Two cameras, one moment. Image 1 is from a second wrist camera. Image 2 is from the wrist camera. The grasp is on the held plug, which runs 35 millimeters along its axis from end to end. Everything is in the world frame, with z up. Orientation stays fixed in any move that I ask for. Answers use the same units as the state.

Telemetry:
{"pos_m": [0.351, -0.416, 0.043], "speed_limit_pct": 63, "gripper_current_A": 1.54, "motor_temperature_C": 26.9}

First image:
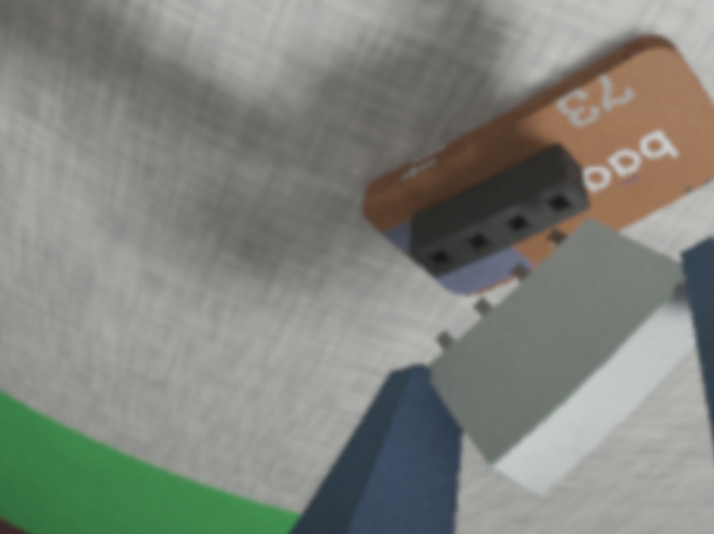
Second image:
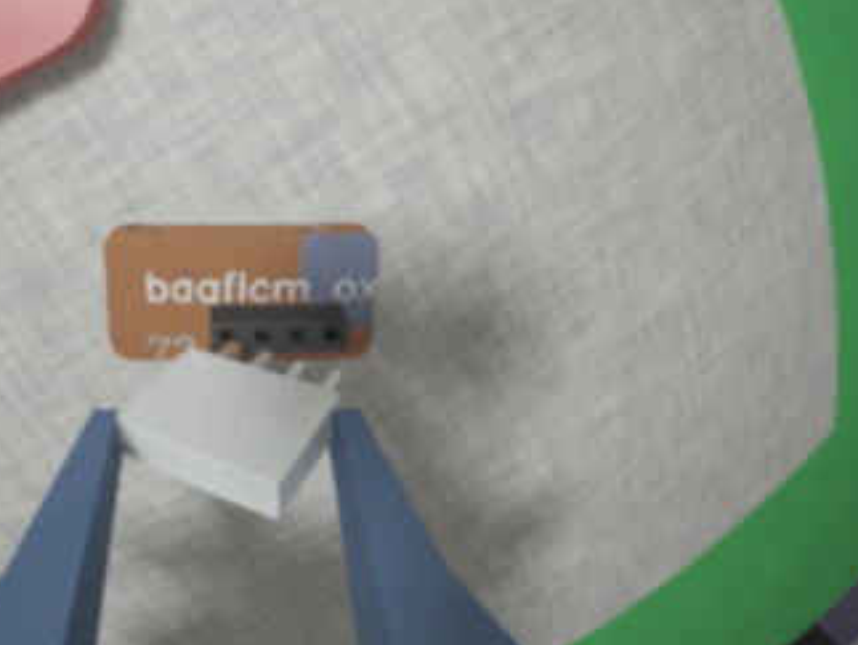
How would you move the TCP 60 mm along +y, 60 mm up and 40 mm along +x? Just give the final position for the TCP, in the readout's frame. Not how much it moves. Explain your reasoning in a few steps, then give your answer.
Now at [0.351, -0.416, 0.043]
Move by [0.040, 0.060, 0.060]
x: 0.351 + 0.040 = 0.391
y: -0.416 + 0.060 = -0.356
z: 0.043 + 0.060 = 0.103
Answer: [0.391, -0.356, 0.103]
